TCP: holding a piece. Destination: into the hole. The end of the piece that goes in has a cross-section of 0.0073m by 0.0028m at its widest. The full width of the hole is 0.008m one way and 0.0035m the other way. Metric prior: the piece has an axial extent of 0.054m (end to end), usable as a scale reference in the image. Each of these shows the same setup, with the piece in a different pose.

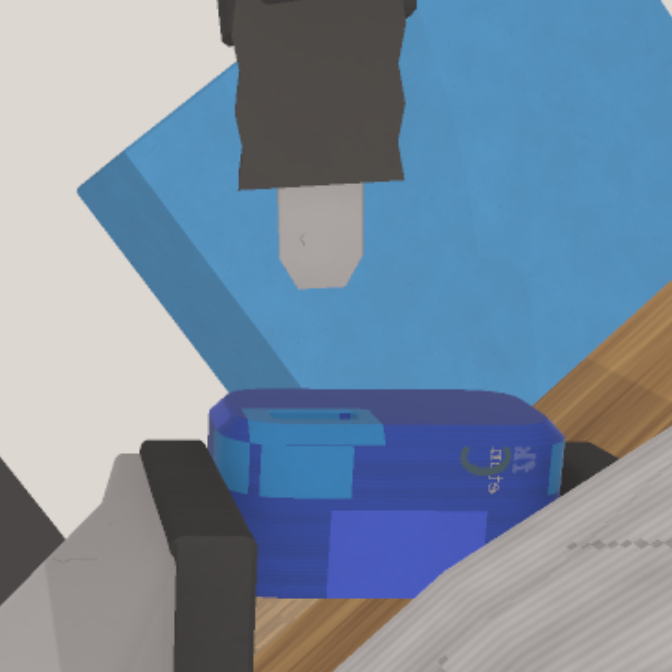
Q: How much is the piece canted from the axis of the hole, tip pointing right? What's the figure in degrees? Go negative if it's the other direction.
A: 4

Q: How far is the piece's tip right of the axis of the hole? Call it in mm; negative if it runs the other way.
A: 0.0

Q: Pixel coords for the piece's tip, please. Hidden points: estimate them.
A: (321, 284)

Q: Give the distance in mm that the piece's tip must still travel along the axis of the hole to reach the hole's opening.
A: 12.0 mm

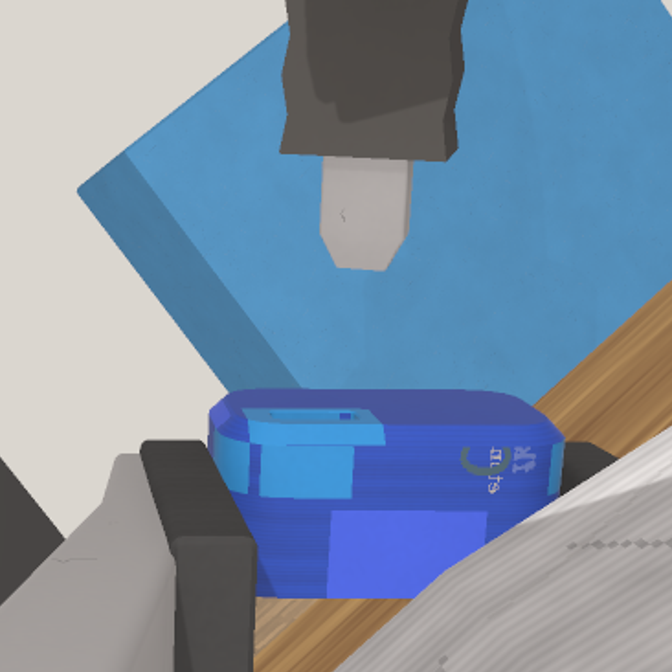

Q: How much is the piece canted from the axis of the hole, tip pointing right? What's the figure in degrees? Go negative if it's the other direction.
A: 0

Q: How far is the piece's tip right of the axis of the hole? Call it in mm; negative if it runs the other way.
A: 3.5

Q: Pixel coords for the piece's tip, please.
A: (362, 266)

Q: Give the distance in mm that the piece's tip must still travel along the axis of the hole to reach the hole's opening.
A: 14.1 mm

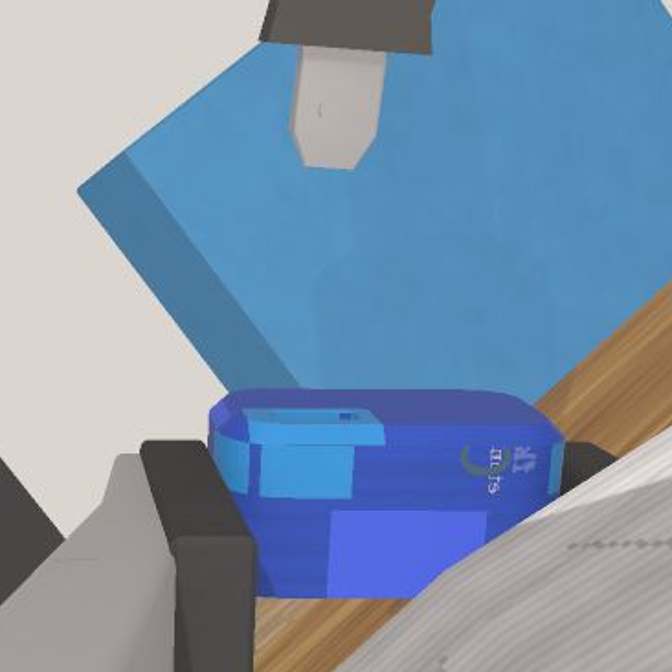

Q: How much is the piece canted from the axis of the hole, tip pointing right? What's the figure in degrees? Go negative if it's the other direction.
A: -4

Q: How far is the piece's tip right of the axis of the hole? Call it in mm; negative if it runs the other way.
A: 0.0

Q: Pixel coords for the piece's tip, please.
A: (327, 166)

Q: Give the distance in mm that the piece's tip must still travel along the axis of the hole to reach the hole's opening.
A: 22.4 mm

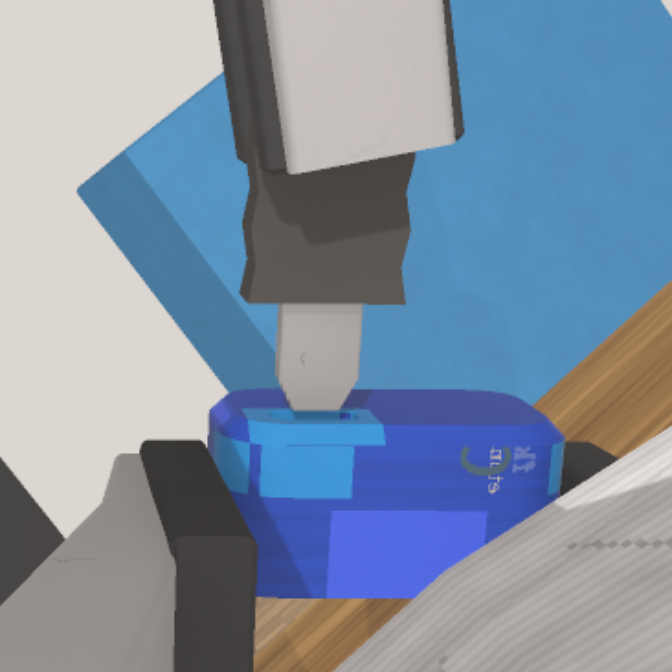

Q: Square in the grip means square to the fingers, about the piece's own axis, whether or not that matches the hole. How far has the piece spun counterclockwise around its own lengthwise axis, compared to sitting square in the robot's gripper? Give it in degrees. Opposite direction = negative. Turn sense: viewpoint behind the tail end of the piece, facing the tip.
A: 0

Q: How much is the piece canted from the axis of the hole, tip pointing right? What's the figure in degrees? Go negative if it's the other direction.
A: 0

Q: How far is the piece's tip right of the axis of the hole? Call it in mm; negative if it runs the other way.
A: 0.0

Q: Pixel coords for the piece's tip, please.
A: (314, 408)

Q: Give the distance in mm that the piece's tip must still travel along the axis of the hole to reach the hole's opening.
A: 0.6 mm

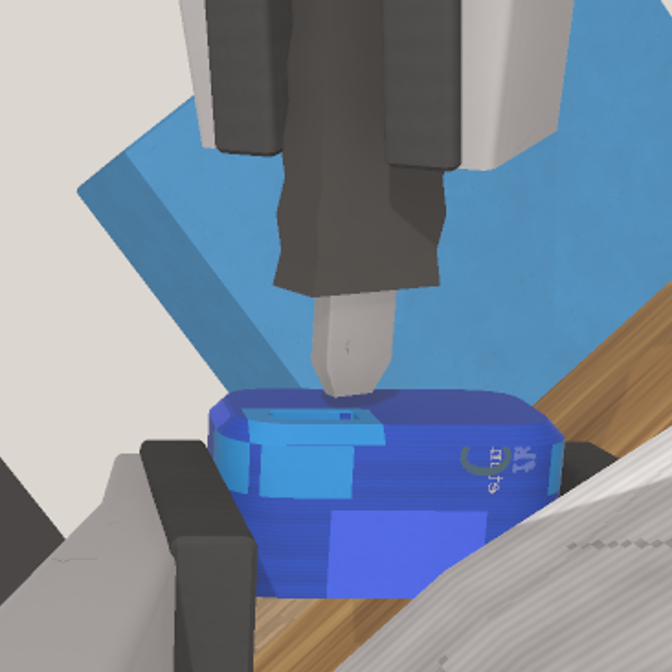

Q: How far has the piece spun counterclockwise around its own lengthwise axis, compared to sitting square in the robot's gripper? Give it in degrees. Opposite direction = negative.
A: -24

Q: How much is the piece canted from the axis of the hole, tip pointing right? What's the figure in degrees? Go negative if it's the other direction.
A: 0

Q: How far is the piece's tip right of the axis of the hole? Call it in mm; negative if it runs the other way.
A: 3.1

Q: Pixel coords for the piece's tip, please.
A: (349, 392)

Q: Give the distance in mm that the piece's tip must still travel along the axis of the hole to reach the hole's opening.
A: 1.7 mm

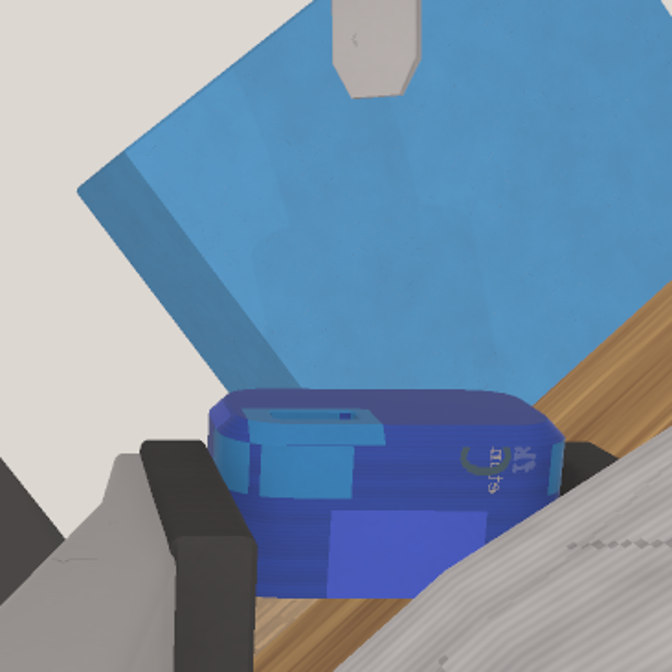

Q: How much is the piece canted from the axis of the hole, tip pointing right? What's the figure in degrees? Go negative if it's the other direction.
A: 4

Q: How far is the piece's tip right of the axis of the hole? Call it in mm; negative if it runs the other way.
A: 3.9

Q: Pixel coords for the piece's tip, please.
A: (376, 96)

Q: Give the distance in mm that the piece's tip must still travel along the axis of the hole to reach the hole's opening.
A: 28.4 mm

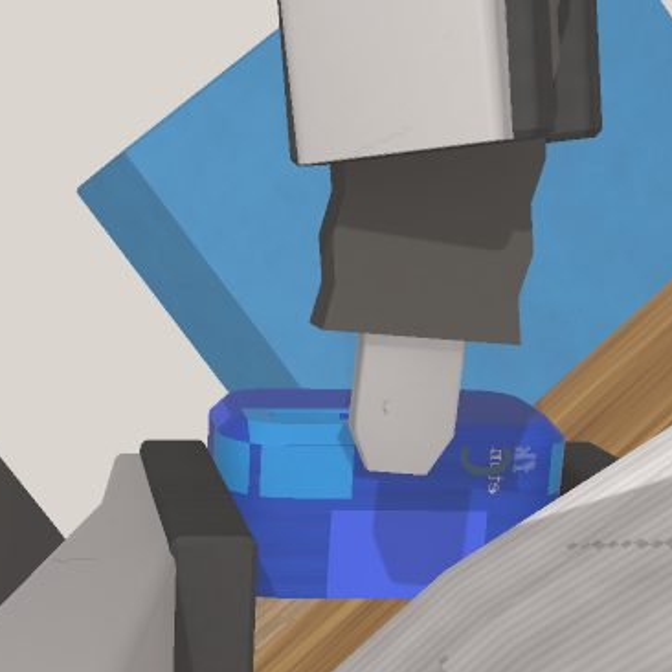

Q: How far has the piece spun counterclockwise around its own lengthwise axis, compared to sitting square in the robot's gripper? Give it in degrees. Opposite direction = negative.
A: 28

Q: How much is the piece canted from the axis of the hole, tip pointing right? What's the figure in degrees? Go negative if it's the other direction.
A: -3

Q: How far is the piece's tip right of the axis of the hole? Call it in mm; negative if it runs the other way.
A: 6.8

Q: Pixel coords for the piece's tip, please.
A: (395, 470)

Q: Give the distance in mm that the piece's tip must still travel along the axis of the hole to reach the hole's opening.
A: 2.1 mm

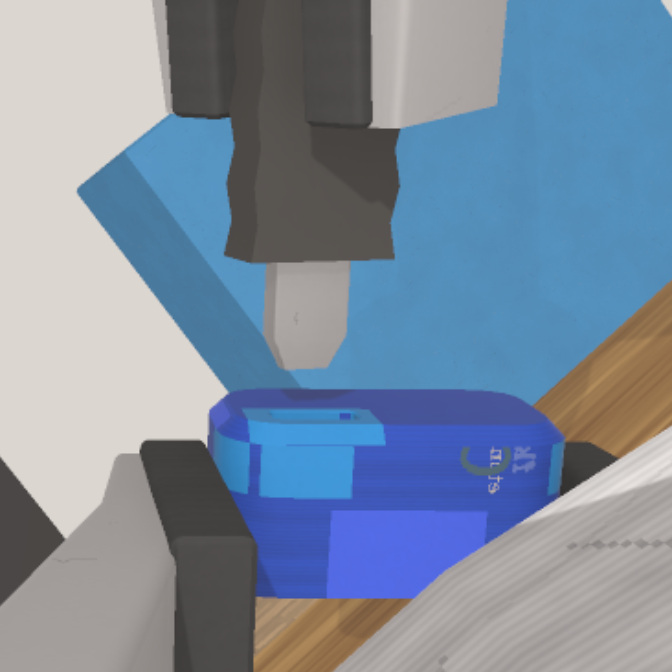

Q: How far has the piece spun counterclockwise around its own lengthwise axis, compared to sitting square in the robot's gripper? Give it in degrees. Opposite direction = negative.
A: -21

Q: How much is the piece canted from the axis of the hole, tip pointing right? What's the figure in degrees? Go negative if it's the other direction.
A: 0

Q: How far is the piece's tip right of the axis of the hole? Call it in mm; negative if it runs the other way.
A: -1.3

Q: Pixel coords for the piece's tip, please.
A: (302, 367)

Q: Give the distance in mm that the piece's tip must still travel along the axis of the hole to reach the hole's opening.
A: 4.2 mm
